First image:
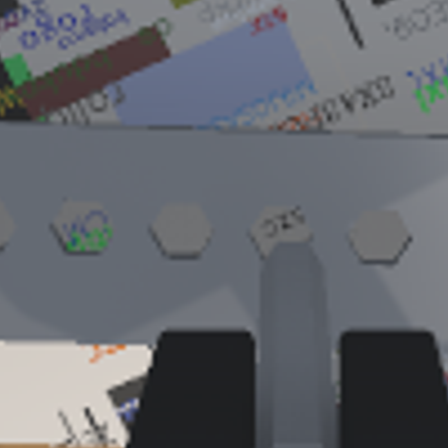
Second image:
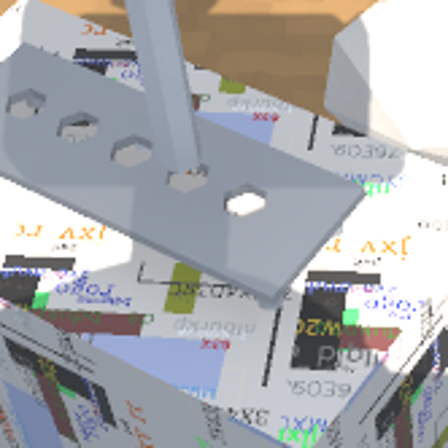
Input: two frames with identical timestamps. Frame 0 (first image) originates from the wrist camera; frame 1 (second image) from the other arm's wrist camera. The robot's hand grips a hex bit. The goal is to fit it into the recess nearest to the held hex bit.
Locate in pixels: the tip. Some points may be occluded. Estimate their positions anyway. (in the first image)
[292, 266]
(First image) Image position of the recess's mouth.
[280, 234]
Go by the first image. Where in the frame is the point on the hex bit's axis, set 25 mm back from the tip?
[293, 329]
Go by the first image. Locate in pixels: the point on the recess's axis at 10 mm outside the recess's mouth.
[279, 255]
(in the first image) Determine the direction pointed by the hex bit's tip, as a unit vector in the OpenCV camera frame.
[-0.02, -0.21, 0.98]
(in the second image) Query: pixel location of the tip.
[181, 160]
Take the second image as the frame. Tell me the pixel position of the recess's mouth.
[187, 175]
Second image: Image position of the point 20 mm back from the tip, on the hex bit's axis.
[166, 83]
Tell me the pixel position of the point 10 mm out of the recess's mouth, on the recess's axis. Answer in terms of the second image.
[179, 139]
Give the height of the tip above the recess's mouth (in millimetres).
7.2
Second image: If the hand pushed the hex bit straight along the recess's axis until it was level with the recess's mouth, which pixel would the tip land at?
[187, 186]
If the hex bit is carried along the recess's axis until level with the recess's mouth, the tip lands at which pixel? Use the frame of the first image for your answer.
[293, 251]
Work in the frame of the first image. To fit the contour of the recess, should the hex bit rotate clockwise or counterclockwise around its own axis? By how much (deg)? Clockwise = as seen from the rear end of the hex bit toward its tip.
1.9° clockwise
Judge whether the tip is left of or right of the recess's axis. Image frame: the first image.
right
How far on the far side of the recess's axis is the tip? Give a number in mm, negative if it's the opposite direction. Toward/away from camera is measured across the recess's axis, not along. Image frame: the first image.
+2.3
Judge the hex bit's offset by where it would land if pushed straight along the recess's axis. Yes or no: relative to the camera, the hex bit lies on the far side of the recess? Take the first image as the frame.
Yes
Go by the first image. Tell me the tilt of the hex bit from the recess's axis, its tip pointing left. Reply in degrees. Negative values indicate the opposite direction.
+1.2
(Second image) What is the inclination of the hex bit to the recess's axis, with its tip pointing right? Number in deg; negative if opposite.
-0.8
